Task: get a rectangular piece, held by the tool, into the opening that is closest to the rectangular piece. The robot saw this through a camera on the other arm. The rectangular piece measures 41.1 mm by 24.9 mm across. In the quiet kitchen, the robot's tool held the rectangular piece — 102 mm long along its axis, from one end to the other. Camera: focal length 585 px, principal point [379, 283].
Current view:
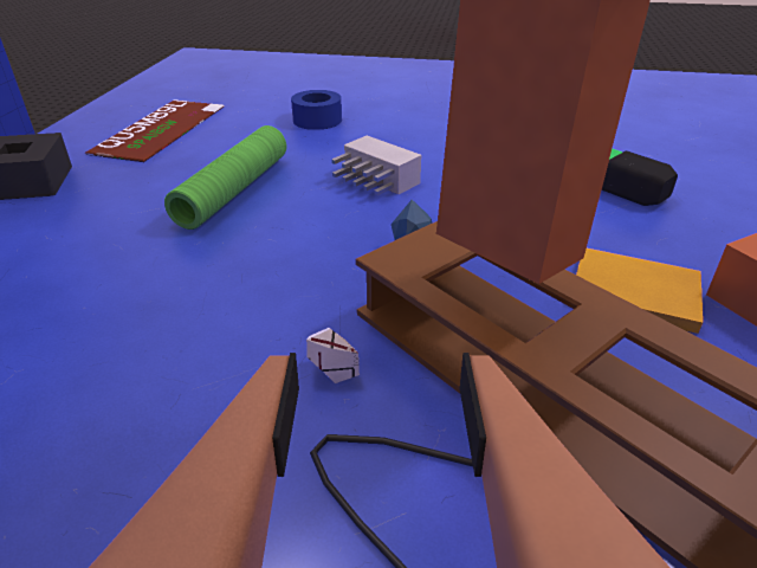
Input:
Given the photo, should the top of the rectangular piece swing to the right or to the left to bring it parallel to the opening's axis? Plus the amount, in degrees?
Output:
Left, 1°

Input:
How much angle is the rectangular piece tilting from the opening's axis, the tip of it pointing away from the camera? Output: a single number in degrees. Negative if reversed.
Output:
-5

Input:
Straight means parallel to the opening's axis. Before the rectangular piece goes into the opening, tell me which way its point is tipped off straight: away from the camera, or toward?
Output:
Toward

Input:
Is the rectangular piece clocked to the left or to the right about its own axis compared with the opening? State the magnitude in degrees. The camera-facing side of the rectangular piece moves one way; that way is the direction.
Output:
Right, 2°

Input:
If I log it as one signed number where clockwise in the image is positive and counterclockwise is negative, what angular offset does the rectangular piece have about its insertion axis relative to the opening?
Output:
-2°

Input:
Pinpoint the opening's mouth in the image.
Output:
[499, 290]

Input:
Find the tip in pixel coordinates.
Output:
[507, 245]

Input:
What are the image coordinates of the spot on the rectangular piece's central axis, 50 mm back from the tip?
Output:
[535, 89]

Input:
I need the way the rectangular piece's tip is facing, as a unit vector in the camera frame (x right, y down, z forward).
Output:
[-0.04, 0.85, 0.52]

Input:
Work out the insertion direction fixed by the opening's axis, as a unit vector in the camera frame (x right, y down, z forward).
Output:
[0.00, 0.81, 0.59]

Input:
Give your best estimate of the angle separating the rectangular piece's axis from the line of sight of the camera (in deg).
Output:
63°

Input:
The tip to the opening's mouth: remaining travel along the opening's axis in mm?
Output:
17.6 mm

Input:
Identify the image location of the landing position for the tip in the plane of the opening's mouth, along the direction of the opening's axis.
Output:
[501, 289]
